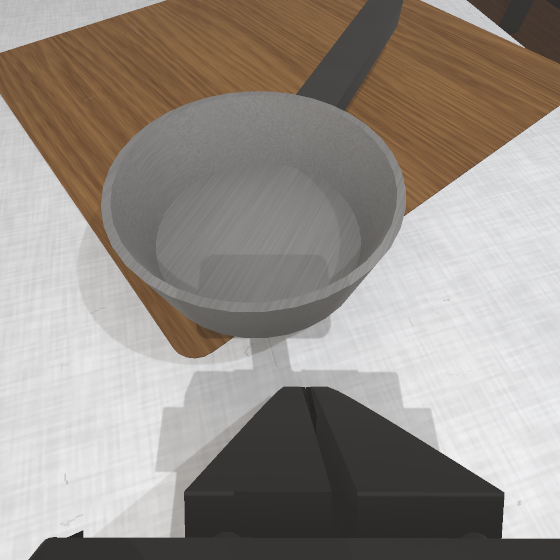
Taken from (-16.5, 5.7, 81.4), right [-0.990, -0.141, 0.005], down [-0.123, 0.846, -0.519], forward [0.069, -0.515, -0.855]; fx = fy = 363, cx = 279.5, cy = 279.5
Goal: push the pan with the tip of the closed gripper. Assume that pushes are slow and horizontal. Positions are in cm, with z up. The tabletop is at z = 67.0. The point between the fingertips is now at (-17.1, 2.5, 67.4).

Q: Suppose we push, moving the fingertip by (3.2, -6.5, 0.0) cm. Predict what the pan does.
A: It slides, and turns clockwise by about 15° (seen from above).

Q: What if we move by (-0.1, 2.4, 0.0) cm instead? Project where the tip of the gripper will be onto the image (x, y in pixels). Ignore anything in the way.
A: (301, 476)

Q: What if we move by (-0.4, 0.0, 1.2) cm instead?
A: (318, 396)
